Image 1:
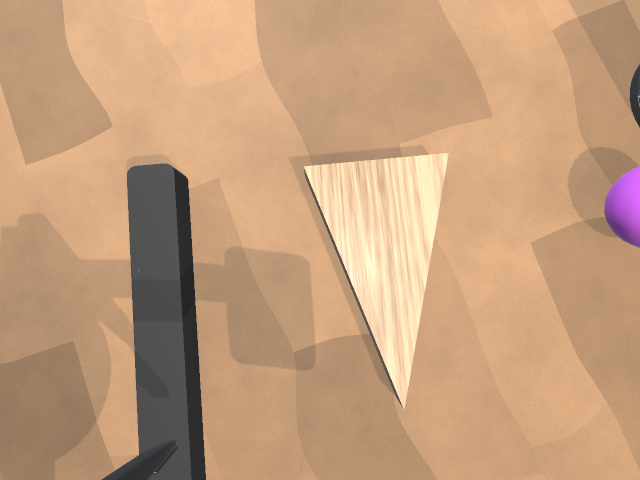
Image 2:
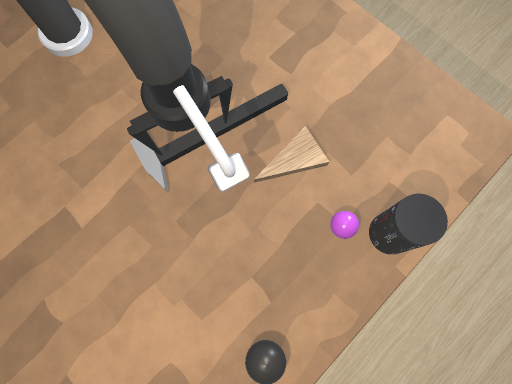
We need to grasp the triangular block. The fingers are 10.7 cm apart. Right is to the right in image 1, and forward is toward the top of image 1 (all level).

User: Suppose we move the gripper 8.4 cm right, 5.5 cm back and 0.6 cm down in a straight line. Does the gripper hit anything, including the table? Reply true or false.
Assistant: false
